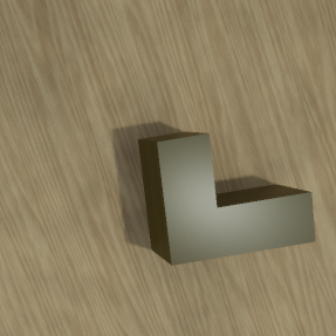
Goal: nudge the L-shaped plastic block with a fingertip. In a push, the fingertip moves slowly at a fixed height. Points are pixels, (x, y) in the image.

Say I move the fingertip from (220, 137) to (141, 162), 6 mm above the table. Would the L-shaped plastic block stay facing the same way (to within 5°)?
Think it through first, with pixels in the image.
In the image, it goes mostly left.
The center of mass is at (209, 205). Projected to the push's height, it's at (202, 203).
The push's line passes above the center of mass.
Pushing left, above the center of mass, turns it counterclockwise.
Answer: No
